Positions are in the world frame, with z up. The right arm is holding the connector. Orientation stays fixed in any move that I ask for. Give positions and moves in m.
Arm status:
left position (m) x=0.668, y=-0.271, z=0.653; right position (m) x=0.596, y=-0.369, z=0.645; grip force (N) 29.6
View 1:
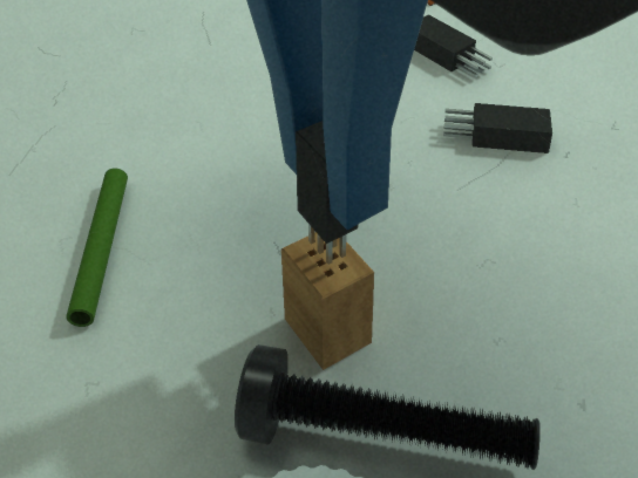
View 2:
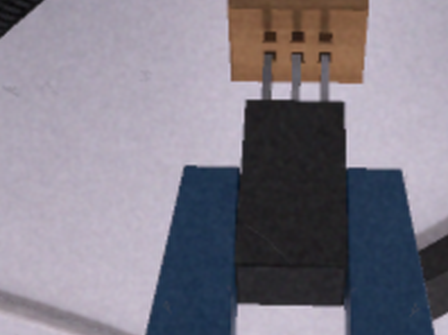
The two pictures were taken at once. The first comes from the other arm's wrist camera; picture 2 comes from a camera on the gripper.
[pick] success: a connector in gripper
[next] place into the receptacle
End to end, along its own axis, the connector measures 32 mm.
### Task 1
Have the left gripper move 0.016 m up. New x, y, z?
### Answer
x=0.668, y=-0.271, z=0.669
